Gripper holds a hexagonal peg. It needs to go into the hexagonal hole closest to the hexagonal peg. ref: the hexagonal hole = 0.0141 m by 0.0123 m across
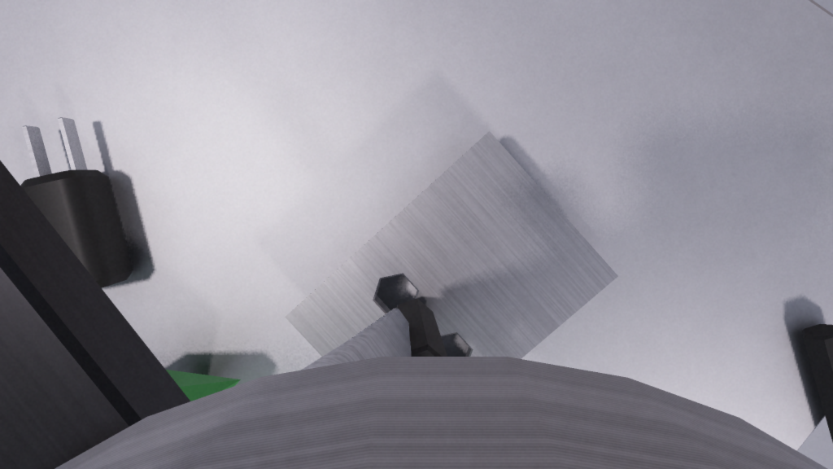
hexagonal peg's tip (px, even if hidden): [412, 317]
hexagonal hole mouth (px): [395, 295]
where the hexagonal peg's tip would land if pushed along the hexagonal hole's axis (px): [413, 315]
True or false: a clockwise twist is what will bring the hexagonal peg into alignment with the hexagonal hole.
True
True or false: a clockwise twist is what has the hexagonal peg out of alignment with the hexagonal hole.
False
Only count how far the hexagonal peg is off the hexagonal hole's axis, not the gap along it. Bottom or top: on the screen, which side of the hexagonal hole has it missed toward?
bottom
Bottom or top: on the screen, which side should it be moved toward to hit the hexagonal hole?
top
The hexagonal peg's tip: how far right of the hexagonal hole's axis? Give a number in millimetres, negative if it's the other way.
+5.6
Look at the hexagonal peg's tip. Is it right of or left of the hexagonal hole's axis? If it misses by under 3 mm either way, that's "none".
right
